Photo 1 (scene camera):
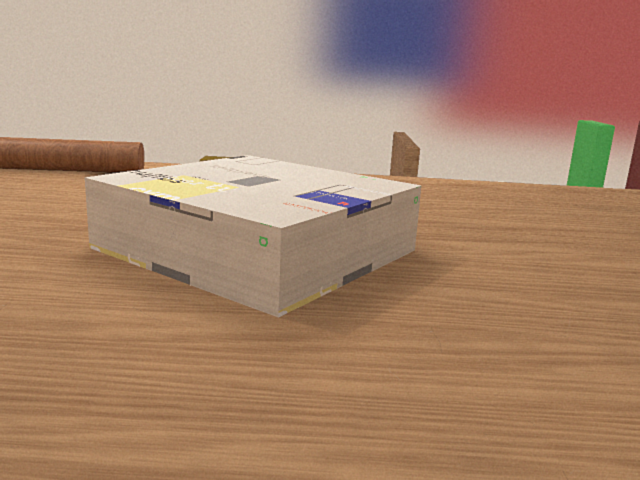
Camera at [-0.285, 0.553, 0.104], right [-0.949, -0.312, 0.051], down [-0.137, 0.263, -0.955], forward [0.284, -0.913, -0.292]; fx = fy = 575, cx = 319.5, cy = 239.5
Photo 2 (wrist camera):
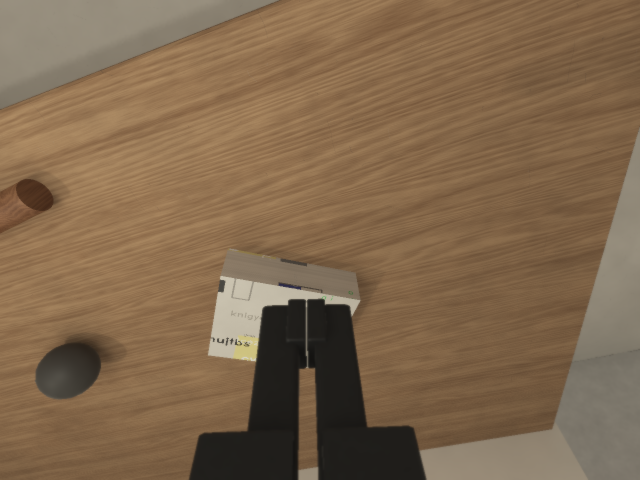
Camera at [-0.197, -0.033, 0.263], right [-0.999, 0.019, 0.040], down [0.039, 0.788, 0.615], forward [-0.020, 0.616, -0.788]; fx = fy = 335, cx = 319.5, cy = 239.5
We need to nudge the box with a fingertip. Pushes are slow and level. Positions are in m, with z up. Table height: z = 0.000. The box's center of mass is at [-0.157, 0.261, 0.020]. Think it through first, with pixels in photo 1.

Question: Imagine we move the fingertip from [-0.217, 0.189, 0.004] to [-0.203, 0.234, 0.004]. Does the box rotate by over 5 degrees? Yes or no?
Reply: Center of mass: [259, 216]
Path: [385, 226] to [347, 241]
Looking along the push, its line passes 0.036 m left of the center of mass.
Pushing on the left turns it clockwise.
Answer: Yes
